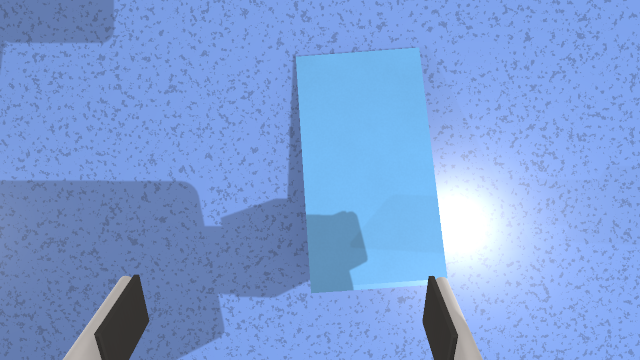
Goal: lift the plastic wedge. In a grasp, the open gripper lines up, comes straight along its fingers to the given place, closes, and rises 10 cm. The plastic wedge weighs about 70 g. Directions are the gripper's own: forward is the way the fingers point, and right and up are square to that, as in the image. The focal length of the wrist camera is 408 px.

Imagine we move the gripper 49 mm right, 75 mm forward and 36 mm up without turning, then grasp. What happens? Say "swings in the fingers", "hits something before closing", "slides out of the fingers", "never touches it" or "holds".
hits something before closing
